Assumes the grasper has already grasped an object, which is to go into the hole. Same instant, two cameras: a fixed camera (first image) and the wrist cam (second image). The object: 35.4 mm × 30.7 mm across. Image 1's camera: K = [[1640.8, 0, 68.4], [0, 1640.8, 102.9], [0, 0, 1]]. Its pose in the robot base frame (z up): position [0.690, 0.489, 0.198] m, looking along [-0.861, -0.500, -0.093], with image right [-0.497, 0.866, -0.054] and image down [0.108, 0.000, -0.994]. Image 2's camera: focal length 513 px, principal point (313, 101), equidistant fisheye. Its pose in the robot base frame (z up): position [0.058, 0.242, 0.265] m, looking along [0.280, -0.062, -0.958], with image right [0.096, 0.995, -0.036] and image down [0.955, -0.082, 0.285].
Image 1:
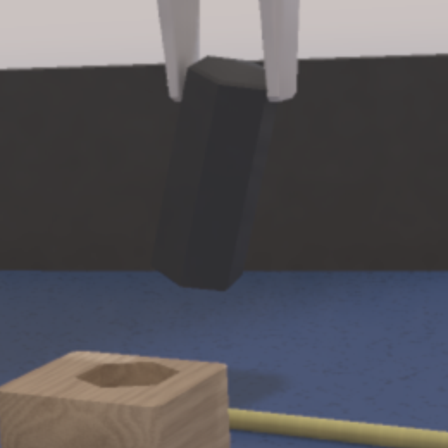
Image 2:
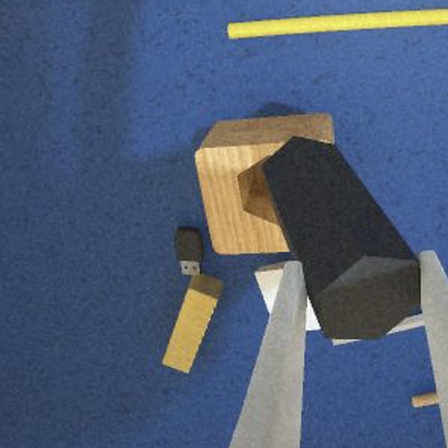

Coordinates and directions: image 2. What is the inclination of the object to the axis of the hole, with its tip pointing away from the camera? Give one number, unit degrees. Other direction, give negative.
-1
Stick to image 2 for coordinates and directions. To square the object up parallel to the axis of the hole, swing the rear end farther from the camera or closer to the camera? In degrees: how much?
1° closer
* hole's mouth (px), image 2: (274, 191)
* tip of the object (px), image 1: (196, 272)
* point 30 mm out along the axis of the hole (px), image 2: (266, 221)
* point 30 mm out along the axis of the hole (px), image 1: (123, 294)
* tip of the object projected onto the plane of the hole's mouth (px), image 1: (200, 361)
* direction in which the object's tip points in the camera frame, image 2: [-0.27, -0.34, 0.90]
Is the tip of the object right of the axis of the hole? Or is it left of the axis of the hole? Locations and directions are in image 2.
right
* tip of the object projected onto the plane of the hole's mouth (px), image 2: (305, 142)
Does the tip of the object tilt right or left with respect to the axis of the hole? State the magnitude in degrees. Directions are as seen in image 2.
18° left
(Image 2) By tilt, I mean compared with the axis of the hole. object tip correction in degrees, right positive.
18
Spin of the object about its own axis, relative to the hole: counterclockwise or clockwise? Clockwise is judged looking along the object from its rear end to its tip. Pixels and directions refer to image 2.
counterclockwise
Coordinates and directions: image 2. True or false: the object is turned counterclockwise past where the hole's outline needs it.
True
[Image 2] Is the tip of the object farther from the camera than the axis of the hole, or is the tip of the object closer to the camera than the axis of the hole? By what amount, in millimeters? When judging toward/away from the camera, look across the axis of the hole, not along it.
28.8 mm closer
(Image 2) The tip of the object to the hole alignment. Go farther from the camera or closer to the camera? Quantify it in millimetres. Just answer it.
28.8 mm farther
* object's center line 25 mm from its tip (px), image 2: (318, 203)
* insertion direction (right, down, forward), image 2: [0.04, -0.28, 0.96]
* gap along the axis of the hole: 34.2 mm
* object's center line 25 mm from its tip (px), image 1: (208, 211)
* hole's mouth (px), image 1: (127, 374)
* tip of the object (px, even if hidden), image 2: (301, 172)
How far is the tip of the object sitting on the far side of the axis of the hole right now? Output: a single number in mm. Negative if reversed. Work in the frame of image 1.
13.7
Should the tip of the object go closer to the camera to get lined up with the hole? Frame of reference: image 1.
yes
